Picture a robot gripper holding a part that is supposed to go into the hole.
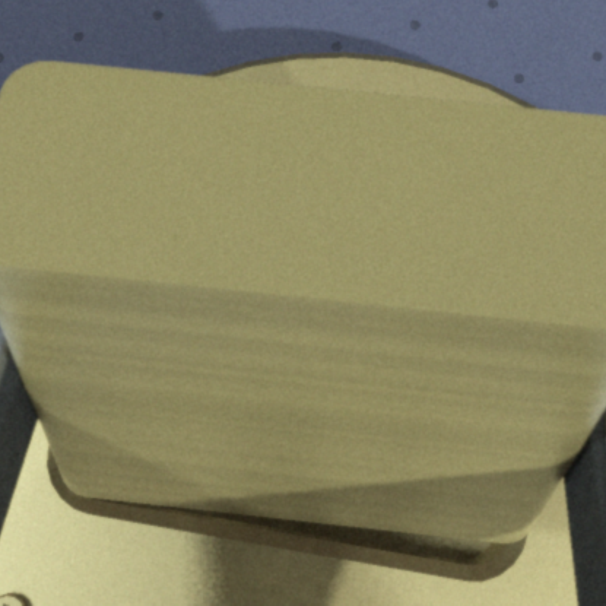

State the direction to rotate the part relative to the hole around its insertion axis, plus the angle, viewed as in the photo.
clockwise, 4°
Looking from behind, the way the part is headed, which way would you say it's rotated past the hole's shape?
Counterclockwise.
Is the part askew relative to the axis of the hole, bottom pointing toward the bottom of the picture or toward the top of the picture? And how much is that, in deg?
Down, 17 deg
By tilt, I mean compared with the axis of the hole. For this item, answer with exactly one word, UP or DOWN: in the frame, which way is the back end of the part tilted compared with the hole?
UP
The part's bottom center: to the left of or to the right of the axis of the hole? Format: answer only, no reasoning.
Right
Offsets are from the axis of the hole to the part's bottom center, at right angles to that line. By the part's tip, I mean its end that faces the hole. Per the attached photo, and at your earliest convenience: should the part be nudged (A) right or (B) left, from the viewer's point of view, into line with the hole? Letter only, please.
B
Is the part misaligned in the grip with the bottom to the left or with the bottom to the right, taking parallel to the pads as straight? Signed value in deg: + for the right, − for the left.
1
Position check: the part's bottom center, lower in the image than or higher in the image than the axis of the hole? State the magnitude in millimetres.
Lower, 0.1 mm
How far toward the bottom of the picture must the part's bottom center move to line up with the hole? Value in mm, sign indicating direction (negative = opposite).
-0.1
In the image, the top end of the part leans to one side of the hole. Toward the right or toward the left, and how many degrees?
Toward the right, 2°
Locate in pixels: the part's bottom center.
[301, 438]
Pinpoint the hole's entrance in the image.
[293, 441]
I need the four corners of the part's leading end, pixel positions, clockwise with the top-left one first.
[86, 337], [535, 385], [534, 546], [55, 493]
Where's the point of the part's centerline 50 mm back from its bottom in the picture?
[315, 268]
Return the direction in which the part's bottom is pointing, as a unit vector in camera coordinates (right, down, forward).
[-0.02, 0.55, 0.83]
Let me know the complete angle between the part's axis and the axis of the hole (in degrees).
17 deg
